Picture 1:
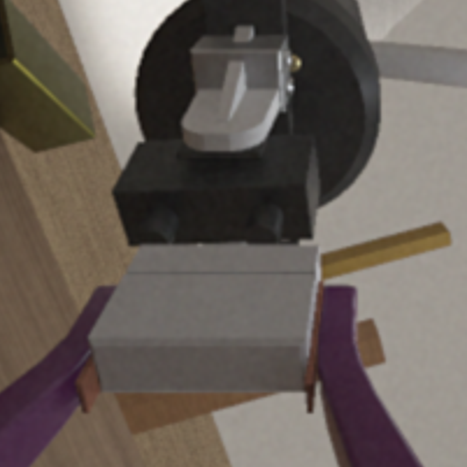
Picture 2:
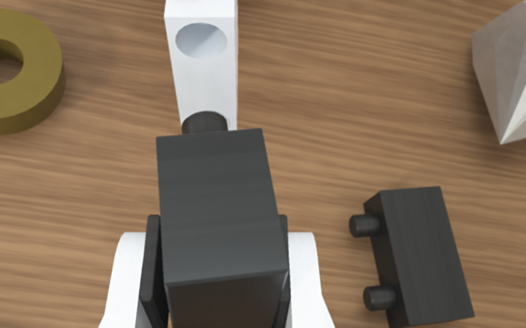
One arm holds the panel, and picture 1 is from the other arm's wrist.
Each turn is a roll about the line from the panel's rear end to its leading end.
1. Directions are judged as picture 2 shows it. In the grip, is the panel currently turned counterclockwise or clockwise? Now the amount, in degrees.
3 deg clockwise
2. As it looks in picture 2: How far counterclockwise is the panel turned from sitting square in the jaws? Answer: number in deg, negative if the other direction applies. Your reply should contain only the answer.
-3
